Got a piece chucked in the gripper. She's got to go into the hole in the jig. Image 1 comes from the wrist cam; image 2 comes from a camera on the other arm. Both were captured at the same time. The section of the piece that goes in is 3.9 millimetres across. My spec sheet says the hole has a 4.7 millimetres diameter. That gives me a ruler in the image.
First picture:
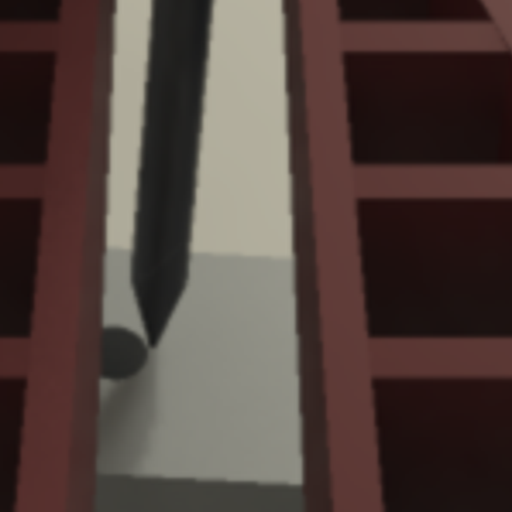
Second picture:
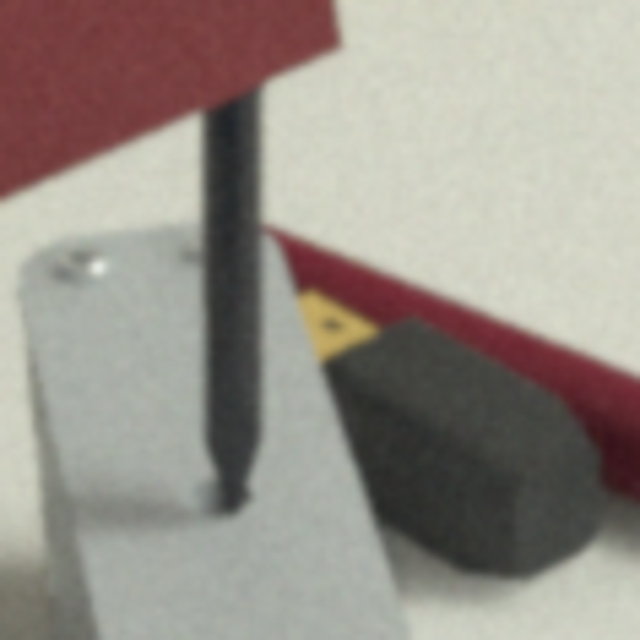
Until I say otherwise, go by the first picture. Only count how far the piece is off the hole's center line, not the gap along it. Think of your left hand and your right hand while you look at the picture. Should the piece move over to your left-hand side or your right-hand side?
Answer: It should move over to the left-hand side.
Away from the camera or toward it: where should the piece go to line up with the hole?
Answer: Toward it
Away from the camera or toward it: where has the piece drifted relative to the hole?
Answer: Away from it
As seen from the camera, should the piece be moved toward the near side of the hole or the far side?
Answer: near
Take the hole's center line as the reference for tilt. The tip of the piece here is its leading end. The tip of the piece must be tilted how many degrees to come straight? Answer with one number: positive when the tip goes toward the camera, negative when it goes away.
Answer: -3°
